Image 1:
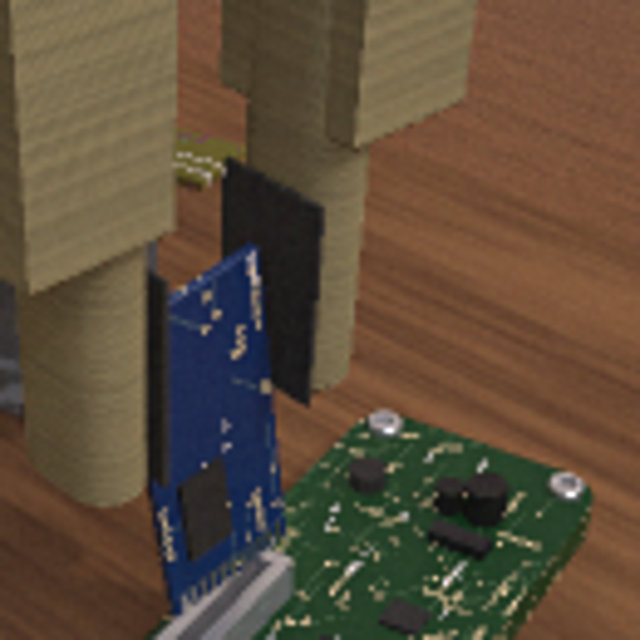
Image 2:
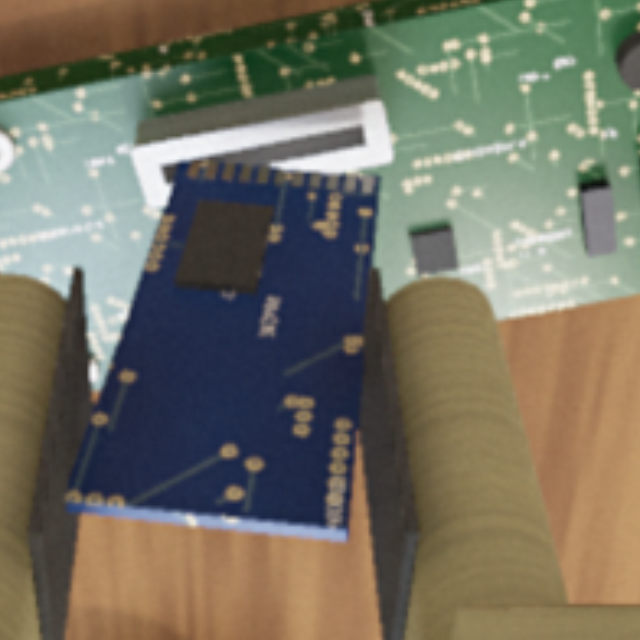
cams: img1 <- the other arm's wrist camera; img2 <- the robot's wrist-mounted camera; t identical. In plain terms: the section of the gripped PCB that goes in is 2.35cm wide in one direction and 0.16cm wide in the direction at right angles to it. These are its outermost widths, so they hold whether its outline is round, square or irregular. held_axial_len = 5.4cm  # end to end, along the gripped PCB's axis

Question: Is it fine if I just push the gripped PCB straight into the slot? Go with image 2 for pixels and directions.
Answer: Not yet. Tilt the gripped PCB's back end 8° right, pivoting on its leading end. Twist it 14° counterclockwise, as seen from its back end. Shift the gripped PCB 2.0 mm left. Then push it straight in.
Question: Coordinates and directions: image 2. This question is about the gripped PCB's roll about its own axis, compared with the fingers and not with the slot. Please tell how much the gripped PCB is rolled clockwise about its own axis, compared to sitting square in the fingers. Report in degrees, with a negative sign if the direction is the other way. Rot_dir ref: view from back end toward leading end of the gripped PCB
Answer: 0
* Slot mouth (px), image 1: [221, 603]
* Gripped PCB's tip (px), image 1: [229, 574]
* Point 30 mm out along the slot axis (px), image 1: [218, 445]
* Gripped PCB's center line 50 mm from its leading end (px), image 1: [193, 312]
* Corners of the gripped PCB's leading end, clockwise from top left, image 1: [169, 614], [278, 530], [286, 535], [176, 620]
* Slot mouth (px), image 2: [262, 155]
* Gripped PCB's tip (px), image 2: [280, 172]
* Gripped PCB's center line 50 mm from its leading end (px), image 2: [212, 482]
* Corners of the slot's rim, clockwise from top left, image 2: [157, 164], [363, 123], [368, 146], [164, 186]
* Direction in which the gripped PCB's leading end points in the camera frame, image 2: [0.11, -0.56, 0.82]
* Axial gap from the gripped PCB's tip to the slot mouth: 4.5 mm
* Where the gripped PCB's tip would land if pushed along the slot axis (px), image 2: [279, 152]
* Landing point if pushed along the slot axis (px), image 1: [229, 596]
